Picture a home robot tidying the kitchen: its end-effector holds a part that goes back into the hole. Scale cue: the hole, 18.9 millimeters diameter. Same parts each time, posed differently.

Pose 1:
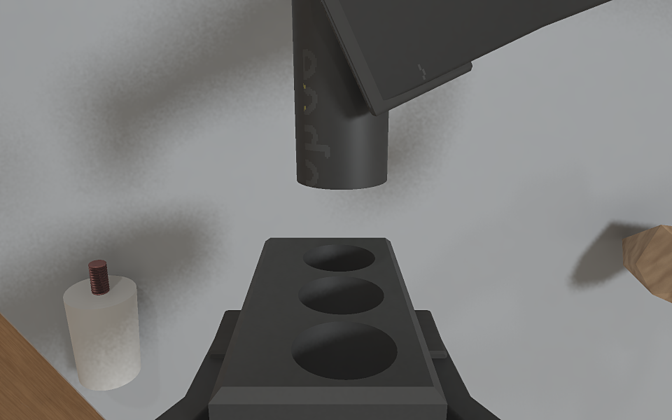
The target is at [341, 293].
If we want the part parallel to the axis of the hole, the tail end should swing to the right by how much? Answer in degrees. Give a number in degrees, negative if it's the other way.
1
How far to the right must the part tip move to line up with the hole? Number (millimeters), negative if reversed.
0.0
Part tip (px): [341, 178]
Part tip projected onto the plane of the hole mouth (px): [340, 293]
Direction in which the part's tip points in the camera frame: [0.01, 0.96, 0.29]

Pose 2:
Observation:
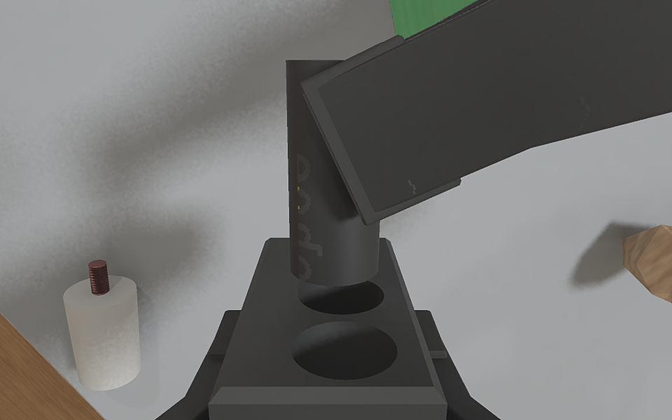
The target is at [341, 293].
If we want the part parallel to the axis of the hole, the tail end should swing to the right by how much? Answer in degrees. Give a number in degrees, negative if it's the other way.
0
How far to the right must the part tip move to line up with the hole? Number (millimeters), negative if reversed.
1.5
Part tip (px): [334, 267]
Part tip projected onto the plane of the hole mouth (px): [334, 299]
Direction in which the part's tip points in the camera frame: [0.00, 0.95, 0.30]

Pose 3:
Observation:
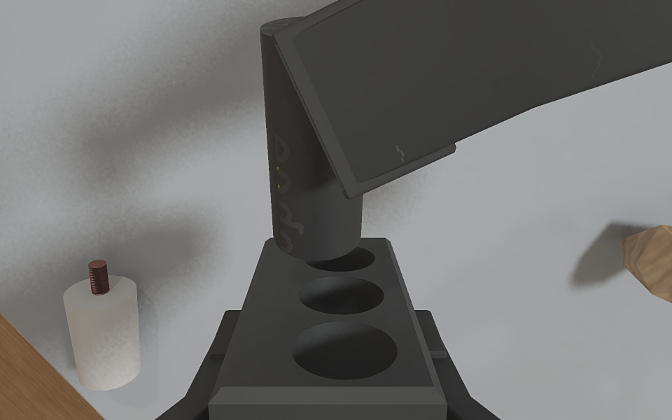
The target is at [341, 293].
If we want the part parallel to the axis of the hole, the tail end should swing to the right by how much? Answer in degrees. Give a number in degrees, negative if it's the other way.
0
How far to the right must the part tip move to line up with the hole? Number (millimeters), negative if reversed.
5.1
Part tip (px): [317, 233]
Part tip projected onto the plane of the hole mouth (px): [317, 295]
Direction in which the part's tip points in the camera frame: [-0.01, 0.84, 0.54]

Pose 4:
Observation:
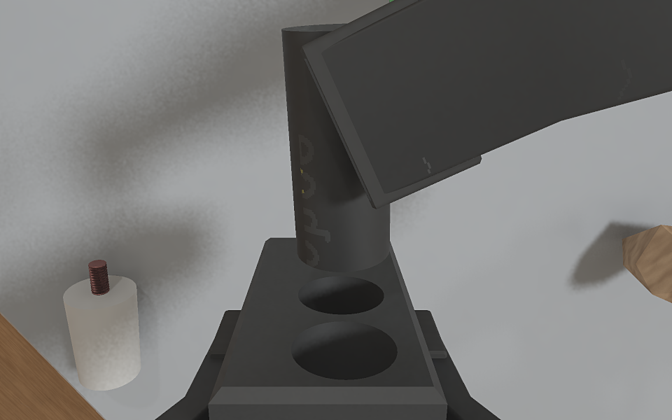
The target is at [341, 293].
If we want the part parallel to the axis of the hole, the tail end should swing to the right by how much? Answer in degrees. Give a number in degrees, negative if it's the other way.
2
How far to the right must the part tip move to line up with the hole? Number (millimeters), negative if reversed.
-0.4
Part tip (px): [343, 248]
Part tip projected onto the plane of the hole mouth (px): [342, 307]
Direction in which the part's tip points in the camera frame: [0.04, 0.91, 0.40]

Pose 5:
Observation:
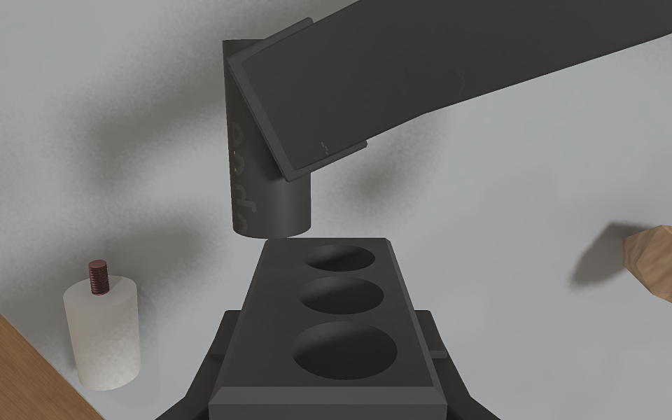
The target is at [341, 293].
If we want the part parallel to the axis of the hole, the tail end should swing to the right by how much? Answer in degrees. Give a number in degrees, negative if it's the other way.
0
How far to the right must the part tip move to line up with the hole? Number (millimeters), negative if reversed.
15.4
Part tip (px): [272, 225]
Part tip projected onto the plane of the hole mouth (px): [273, 270]
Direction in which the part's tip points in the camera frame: [0.00, 0.96, 0.29]

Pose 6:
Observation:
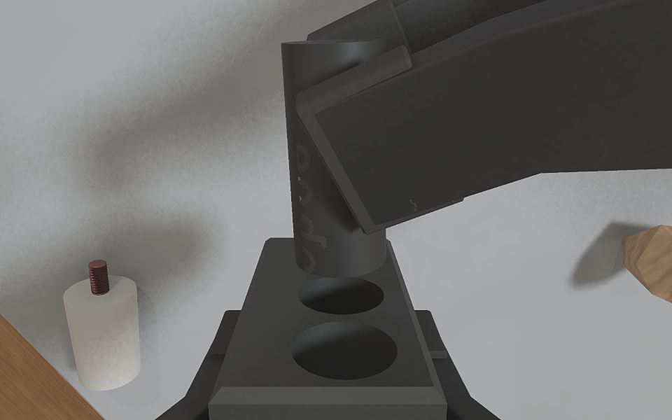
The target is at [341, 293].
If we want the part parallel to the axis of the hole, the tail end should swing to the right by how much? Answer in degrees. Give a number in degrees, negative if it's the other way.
2
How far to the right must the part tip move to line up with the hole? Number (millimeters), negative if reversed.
0.2
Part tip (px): [340, 256]
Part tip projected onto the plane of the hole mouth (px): [340, 304]
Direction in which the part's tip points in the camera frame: [0.04, 0.93, 0.36]

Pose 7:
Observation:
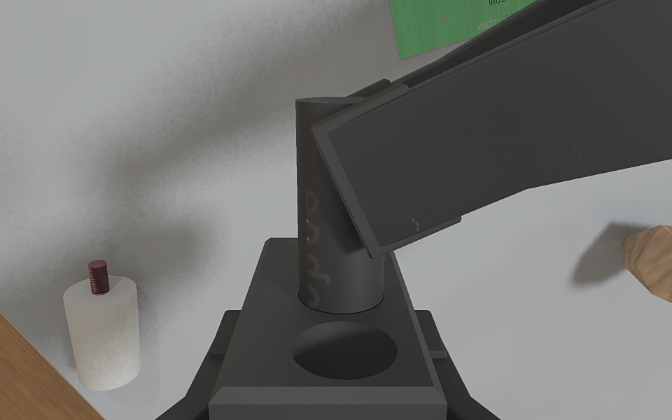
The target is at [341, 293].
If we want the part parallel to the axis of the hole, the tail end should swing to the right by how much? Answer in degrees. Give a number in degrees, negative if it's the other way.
0
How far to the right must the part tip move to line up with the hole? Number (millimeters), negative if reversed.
0.0
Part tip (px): [341, 293]
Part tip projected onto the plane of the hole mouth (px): [341, 293]
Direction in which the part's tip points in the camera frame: [0.00, 0.96, 0.29]

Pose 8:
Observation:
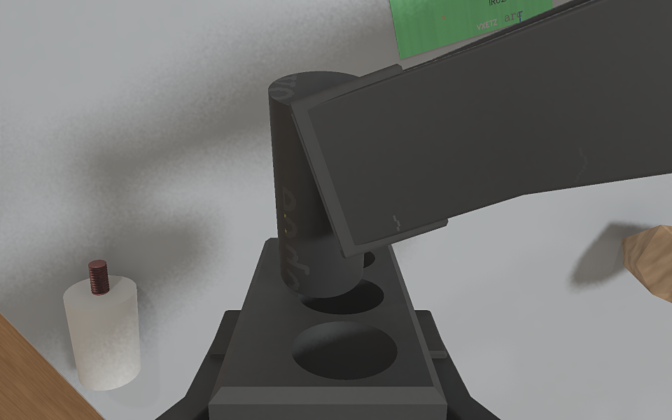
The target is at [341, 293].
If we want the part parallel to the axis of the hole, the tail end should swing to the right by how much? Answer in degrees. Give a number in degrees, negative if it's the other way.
0
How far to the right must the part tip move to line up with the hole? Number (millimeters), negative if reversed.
4.3
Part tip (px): [321, 268]
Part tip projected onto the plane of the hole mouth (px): [321, 288]
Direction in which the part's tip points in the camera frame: [0.00, 0.82, 0.57]
